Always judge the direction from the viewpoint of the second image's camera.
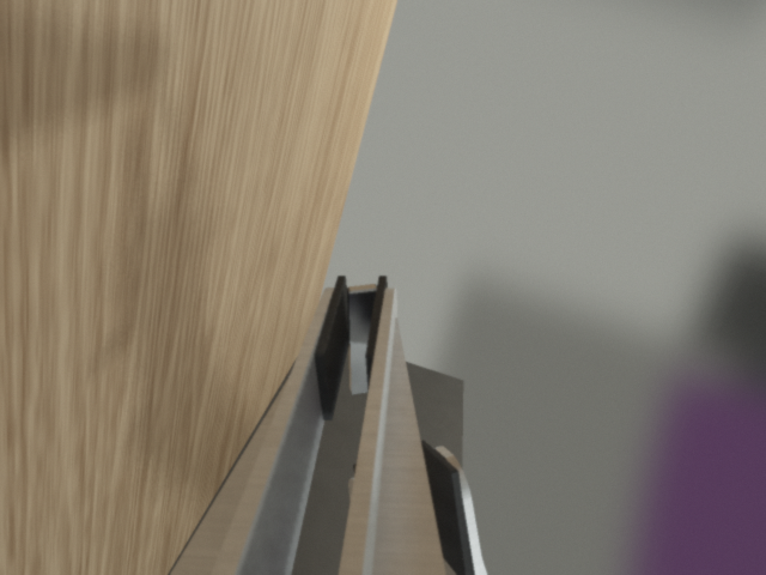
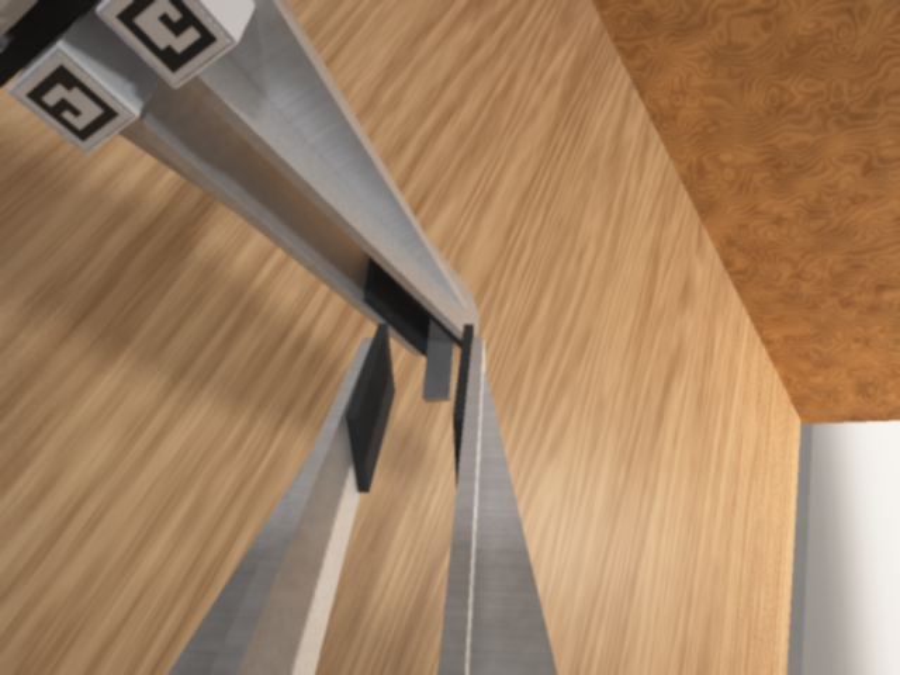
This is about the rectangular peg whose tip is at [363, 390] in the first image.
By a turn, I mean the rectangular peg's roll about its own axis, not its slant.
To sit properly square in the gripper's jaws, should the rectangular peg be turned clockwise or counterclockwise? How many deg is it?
Counterclockwise, 18°
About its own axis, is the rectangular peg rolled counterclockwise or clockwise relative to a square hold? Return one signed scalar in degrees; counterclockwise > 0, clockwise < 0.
-18
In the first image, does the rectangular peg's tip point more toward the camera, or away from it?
Away
